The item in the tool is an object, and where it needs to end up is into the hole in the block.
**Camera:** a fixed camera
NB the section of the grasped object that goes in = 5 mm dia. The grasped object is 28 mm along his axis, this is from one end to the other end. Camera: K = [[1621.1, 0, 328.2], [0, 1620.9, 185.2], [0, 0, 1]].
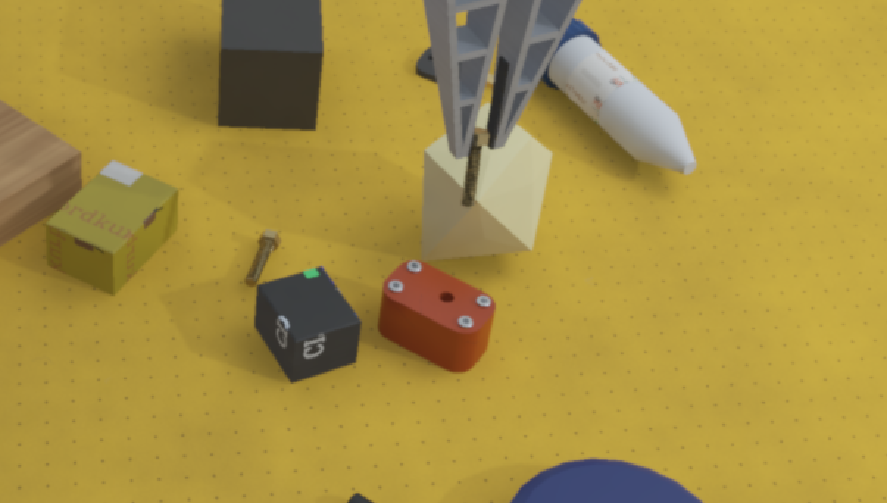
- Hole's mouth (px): x=446, y=297
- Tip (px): x=467, y=205
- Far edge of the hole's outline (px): x=447, y=292
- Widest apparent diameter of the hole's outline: 15 px
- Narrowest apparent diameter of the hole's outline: 10 px
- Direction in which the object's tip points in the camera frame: [-0.10, 0.94, 0.32]
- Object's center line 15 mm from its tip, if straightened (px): x=473, y=172
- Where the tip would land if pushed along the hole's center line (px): x=451, y=296

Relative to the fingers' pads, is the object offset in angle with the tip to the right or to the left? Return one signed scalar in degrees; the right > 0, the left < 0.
-11

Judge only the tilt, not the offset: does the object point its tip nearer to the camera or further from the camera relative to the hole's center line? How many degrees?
22° nearer

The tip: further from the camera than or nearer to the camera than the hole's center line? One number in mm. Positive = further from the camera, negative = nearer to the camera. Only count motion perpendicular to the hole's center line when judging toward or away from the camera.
1

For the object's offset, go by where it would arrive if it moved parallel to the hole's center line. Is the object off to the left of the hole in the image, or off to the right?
It's off to the right.

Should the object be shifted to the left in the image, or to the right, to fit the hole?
It should be shifted to the left.
